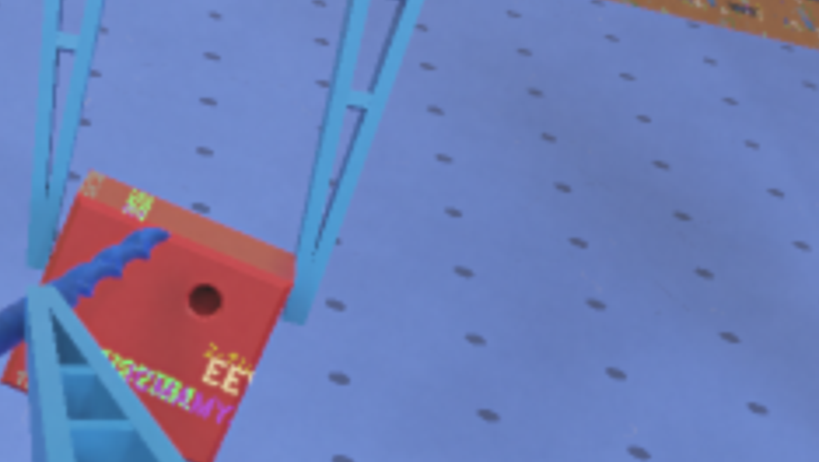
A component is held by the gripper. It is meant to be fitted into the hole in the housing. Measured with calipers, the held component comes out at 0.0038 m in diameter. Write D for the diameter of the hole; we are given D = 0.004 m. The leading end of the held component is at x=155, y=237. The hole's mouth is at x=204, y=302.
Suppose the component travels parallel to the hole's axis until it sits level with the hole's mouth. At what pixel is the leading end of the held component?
x=163, y=217
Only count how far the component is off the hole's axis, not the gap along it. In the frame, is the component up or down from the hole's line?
It's up from the line in the frame.
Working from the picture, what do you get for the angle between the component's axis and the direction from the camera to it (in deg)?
22 degrees
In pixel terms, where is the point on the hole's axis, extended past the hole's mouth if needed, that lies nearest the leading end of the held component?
x=198, y=325
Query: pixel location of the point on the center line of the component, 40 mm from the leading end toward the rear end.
x=29, y=315
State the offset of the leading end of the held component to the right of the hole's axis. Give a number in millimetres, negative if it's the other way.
-5.3
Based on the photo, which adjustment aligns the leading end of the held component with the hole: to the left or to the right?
right
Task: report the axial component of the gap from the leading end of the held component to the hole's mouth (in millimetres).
10.9 mm
